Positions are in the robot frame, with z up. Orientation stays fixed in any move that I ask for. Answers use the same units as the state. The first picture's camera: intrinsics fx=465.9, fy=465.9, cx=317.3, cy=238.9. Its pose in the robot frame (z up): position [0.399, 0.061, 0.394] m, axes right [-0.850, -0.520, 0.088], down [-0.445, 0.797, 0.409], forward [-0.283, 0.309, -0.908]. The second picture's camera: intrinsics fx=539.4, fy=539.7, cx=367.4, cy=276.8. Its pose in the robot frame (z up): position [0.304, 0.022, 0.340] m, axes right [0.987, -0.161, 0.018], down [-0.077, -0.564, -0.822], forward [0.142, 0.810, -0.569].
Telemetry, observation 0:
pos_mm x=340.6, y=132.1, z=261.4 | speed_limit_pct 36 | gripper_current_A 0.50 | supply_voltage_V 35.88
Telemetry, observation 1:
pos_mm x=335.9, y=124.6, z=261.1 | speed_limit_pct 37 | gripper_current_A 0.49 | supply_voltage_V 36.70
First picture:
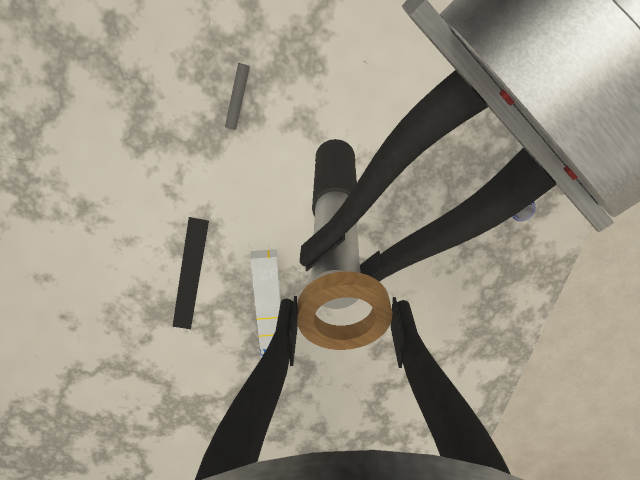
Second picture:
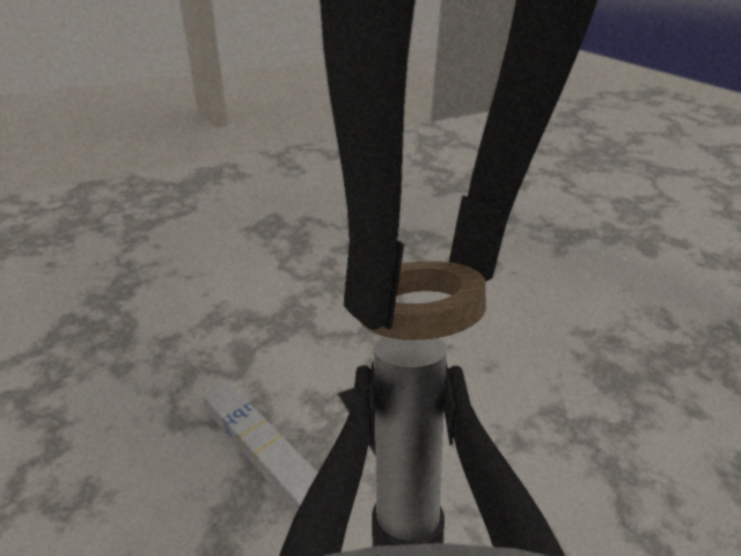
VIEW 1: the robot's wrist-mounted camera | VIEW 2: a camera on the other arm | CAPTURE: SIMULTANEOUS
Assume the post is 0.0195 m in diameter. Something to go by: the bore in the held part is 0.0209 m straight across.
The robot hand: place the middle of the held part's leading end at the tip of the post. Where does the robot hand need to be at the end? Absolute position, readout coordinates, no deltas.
x=334.8, y=127.5, z=245.6
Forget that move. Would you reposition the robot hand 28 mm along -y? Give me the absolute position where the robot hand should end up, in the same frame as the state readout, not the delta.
x=335.9, y=96.6, z=261.1
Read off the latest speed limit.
37%
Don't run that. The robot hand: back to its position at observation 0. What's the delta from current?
x=4.7, y=7.5, z=0.3
